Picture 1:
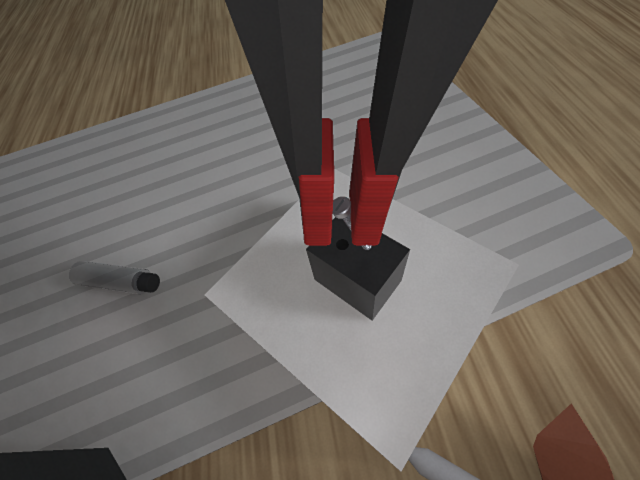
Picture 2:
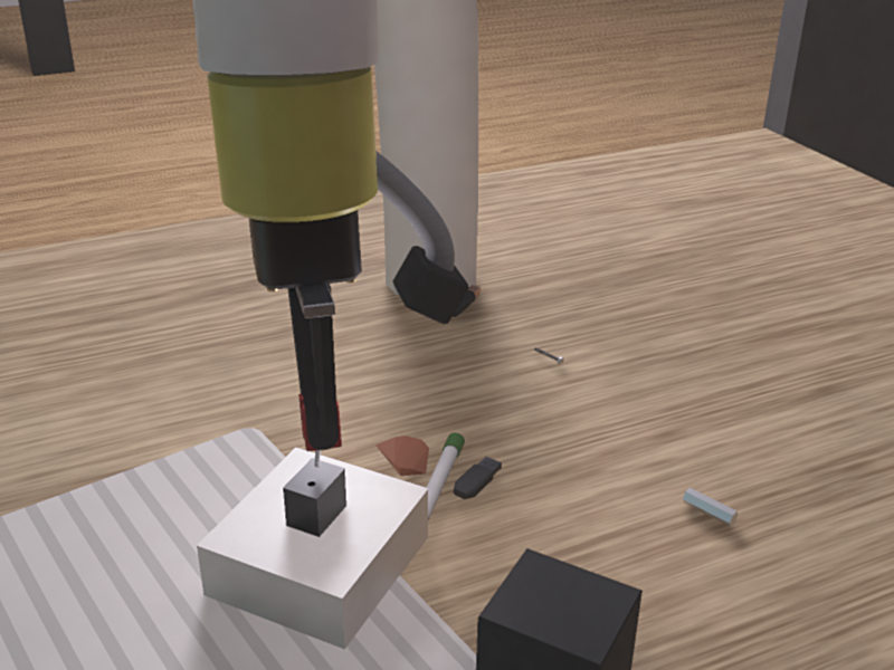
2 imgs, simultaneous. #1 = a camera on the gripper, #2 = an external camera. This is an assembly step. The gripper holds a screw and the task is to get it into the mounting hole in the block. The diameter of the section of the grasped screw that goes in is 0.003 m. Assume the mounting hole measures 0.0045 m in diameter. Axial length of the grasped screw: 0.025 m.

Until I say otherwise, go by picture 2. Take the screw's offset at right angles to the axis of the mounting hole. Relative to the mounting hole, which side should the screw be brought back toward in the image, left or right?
Left

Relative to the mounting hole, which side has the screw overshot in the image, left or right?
Right

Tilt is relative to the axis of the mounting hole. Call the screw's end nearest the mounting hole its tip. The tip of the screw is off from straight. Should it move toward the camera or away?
toward

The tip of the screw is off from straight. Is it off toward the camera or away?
away

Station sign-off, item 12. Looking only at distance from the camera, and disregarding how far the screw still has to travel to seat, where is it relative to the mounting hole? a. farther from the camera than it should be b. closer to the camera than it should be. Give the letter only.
a

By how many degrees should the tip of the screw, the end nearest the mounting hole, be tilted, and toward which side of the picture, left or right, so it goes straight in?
4° to the right
